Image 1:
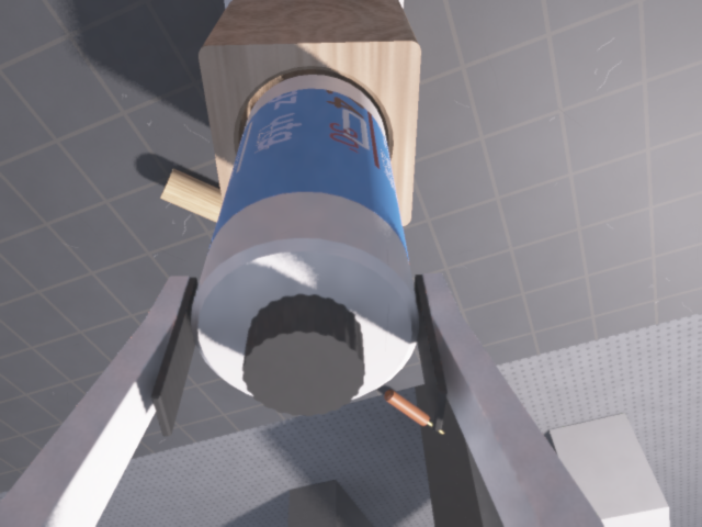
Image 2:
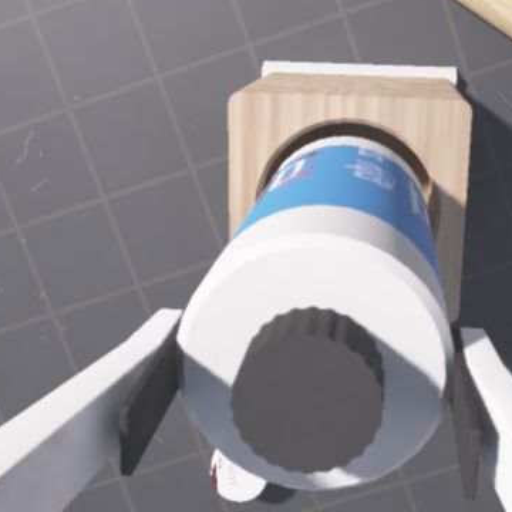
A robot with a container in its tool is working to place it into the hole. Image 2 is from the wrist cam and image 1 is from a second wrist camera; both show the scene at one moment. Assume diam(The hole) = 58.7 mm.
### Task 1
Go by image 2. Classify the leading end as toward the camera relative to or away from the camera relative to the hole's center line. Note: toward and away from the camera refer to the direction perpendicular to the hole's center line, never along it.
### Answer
away

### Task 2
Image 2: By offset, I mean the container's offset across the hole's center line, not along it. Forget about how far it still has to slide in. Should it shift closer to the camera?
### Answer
Yes

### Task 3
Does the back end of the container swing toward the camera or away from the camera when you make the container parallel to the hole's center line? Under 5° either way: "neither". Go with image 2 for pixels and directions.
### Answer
neither
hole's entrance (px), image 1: [314, 146]
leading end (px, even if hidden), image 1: [315, 142]
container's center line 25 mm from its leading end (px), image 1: [313, 173]
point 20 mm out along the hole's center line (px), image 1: [312, 170]
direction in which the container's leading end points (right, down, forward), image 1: [-0.03, -0.59, 0.80]
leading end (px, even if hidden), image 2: [345, 215]
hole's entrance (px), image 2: [347, 210]
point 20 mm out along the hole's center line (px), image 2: [344, 228]
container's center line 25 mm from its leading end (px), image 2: [341, 238]
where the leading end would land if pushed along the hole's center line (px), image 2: [345, 215]
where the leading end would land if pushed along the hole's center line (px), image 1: [315, 142]
